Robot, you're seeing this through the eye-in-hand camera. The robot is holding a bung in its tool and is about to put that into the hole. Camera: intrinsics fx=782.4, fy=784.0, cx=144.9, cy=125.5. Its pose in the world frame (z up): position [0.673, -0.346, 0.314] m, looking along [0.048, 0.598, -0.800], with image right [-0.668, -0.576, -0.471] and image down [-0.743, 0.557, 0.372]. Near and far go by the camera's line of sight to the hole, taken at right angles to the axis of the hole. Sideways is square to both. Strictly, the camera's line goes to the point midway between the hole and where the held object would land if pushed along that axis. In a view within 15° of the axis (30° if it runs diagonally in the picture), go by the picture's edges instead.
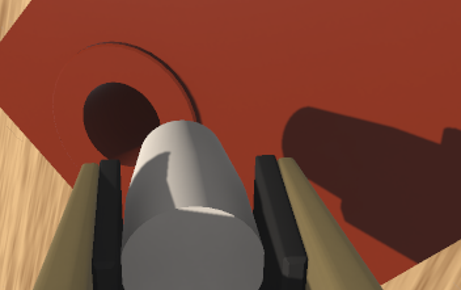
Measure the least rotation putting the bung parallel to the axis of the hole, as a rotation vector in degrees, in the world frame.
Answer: [-17, 23, 0]

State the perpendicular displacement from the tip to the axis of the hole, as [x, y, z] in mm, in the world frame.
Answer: [11.2, 20.3, 0.0]

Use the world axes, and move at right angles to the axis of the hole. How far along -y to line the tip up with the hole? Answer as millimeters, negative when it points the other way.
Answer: -20.3

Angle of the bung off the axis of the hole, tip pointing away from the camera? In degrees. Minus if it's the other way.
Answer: 19

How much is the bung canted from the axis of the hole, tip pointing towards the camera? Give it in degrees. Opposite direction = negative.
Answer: -19

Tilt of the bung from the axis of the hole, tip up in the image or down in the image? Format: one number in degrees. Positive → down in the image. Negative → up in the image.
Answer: -22

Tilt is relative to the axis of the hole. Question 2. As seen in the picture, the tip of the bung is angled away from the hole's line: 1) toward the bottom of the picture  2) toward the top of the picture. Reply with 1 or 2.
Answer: 2

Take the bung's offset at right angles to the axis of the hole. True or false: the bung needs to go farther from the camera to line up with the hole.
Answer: True
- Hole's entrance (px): (121, 125)
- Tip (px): (181, 157)
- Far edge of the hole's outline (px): (95, 147)
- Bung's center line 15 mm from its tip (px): (187, 216)
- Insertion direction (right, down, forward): [0.47, -0.37, 0.80]
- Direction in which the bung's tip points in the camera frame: [-0.01, -0.46, 0.89]

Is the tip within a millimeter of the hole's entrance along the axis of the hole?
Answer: No
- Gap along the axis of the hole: 20.6 mm
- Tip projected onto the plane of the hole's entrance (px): (235, 106)
